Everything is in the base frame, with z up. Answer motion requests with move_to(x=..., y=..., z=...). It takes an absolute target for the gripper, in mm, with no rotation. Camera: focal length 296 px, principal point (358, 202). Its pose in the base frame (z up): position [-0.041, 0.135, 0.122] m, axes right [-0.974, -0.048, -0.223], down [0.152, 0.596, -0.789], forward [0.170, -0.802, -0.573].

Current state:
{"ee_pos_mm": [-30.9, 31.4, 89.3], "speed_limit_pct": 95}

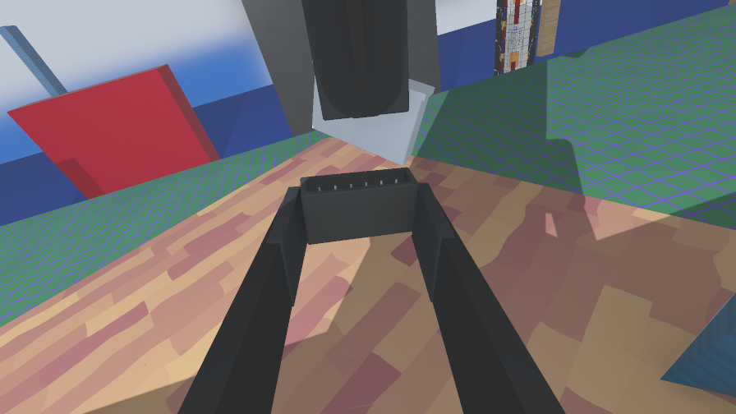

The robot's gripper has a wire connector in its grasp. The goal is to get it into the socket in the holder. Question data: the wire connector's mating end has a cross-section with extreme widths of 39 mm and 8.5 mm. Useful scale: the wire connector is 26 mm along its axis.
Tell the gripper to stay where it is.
move_to(x=-30.9, y=31.4, z=89.3)
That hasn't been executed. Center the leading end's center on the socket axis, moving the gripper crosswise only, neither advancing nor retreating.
move_to(x=-30.8, y=39.4, z=89.4)
